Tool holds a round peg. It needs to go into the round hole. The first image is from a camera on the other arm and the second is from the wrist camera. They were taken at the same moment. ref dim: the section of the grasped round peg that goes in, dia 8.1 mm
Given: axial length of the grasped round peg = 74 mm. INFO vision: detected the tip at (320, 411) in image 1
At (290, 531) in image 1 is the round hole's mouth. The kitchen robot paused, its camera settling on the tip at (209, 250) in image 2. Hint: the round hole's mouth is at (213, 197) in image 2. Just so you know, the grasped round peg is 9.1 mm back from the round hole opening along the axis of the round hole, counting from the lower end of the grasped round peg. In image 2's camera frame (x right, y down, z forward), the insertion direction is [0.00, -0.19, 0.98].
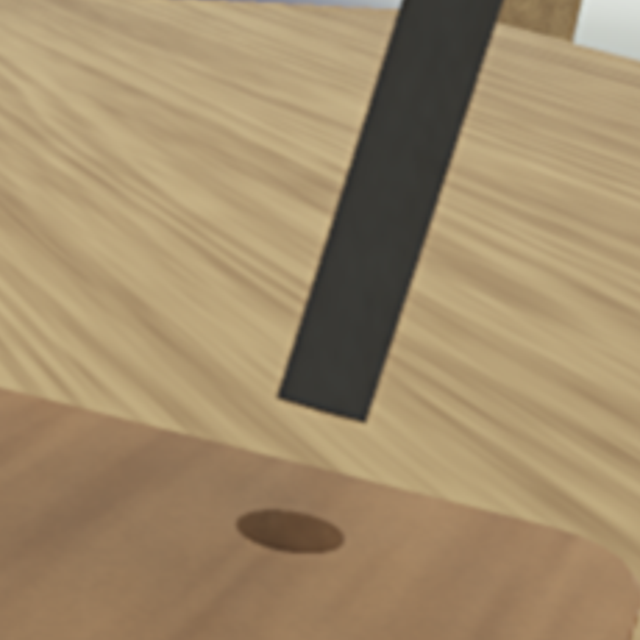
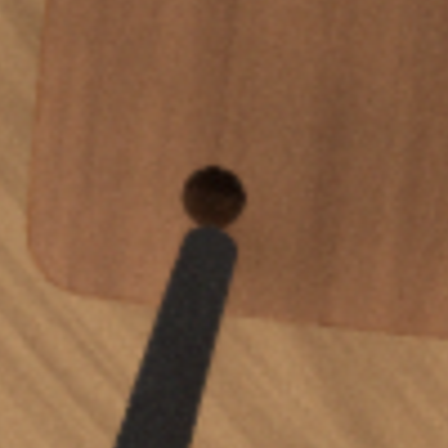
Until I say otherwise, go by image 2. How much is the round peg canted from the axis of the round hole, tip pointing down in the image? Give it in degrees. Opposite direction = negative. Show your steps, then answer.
Tip at (209, 250)
30 mm back along its center line: (168, 391)
If it were straight, that would be at (183, 307)
The difference has a component of 89.7 px down in the image
At about 8.44 px/mm, that's 89.7 / 8.44 = 10.6 mm
Its rear end leans asin(10.6 / 30) = 21° that way, so its tip points up in the image
Final answer: -21

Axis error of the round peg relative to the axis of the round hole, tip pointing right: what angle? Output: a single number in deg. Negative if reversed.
4

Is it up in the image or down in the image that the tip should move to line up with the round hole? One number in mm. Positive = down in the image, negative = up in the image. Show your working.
Tip at (209, 250), round hole at (213, 197)
Gap along the axis ≈ 9.1 mm
Pushed straight in, it lands at (215, 237)
Its miss has a component of 39.5 px down in the image
Scale that way ≈ 6.73 px/mm
Offset = 39.5 / 6.73 = 5.9 mm
Final answer: -5.9
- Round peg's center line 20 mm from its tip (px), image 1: (394, 181)
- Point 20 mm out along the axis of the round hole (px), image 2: (199, 223)
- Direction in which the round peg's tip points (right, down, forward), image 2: [0.08, -0.52, 0.85]
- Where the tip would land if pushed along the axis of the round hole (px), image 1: (303, 507)

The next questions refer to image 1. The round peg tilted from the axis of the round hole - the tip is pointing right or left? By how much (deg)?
8 deg left

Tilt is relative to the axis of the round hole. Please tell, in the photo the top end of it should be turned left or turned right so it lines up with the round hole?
left
